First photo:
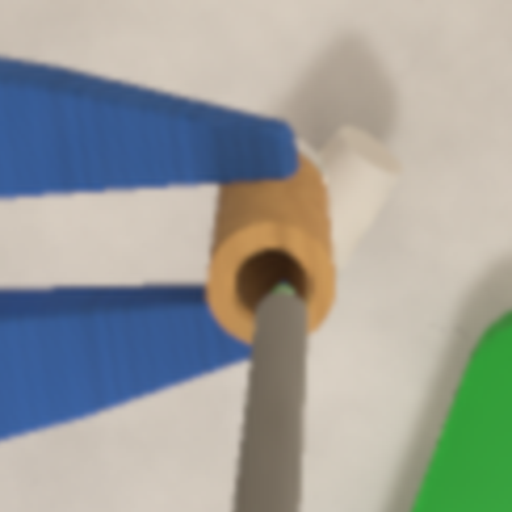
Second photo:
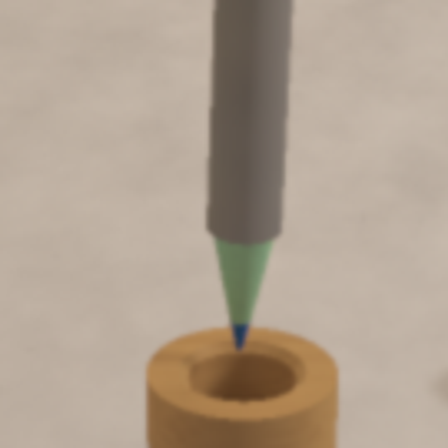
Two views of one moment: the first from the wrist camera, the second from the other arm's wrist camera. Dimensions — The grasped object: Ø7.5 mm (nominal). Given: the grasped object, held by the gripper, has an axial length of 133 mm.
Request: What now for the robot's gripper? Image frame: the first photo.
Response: Tilt the grasped object's tail end 2° to the near side, pivoting on its leading end. Move the grasped object 2 mm left. Then guide it straight in.
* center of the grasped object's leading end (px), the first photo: (284, 284)
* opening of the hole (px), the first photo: (271, 285)
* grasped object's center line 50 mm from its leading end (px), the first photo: (272, 433)
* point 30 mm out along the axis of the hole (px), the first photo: (270, 359)
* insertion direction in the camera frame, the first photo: [0.00, -0.16, 0.99]
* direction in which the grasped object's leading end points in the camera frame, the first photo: [0.03, -0.19, 0.98]
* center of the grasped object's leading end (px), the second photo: (239, 348)
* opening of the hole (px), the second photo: (242, 369)
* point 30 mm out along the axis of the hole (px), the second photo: (244, 75)
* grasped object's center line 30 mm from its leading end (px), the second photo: (251, 60)
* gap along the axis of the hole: 1 mm
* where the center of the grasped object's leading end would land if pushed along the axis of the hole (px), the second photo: (239, 360)
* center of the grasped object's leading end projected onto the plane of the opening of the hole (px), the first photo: (284, 281)
